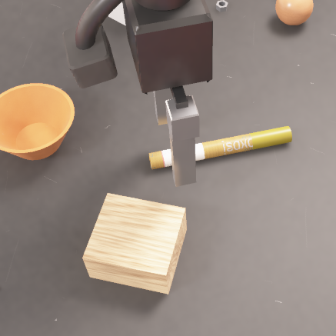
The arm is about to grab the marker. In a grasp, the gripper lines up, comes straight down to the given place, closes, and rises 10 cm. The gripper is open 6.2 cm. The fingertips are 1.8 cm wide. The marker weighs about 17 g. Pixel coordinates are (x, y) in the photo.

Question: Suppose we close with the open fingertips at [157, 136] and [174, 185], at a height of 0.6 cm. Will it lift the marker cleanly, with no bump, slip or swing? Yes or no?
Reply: Yes
